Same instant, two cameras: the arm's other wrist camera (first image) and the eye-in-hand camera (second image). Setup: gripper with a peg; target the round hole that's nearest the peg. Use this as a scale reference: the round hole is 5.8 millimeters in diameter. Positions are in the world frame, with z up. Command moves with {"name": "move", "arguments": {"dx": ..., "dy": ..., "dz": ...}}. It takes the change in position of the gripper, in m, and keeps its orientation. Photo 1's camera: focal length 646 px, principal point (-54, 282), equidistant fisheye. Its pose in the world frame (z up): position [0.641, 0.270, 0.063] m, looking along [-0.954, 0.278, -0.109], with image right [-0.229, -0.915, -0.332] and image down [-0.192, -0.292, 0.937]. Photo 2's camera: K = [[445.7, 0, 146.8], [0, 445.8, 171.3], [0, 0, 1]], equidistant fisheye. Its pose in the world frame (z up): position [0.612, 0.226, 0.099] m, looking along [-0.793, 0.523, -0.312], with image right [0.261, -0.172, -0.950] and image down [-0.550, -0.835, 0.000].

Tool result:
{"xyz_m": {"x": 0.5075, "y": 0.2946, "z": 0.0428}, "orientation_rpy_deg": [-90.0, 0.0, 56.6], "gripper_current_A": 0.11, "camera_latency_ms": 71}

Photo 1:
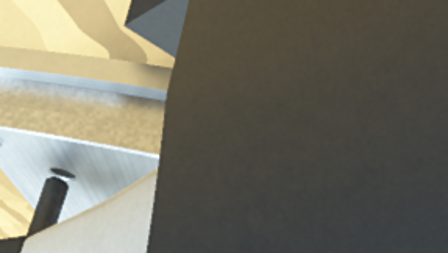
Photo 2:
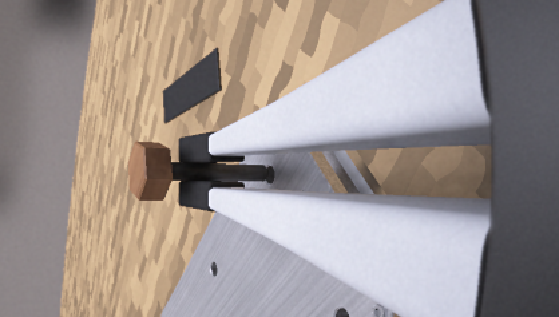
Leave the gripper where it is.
{"name": "move", "arguments": {"dx": 0.0000, "dy": 0.0000, "dz": 0.0000}}
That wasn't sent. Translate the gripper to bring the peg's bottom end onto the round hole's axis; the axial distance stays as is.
{"name": "move", "arguments": {"dx": -0.0004, "dy": -0.0003, "dz": 0.0000}}
